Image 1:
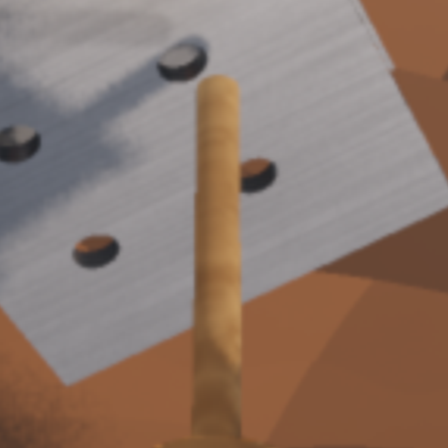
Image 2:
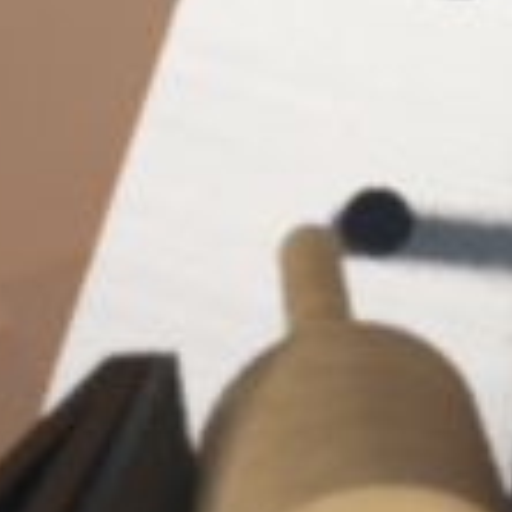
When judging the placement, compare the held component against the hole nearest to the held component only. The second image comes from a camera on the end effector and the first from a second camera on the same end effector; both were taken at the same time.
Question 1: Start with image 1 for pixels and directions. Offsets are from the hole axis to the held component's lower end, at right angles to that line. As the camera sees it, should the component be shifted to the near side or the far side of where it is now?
the far side
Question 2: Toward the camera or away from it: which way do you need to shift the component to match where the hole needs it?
Away
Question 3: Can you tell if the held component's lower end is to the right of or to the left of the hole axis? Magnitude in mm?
2.5 mm right
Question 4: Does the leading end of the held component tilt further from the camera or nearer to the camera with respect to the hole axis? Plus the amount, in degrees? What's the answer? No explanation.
5° nearer
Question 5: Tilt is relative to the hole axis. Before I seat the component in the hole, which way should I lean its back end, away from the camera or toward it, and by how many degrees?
Toward the camera, by 5 degrees.
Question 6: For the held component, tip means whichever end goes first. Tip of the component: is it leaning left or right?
Right.
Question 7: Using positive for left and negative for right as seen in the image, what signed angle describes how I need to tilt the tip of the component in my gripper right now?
15°
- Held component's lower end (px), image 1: (217, 88)
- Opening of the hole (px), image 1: (182, 63)
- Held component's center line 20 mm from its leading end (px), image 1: (217, 259)
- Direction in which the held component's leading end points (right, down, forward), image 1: [0.03, -0.68, 0.73]
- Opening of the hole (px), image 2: (376, 222)
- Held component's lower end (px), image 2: (308, 252)
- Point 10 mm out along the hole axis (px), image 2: (345, 254)
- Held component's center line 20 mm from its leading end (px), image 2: (322, 338)
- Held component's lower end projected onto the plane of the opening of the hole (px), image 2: (332, 229)
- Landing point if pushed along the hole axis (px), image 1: (201, 42)
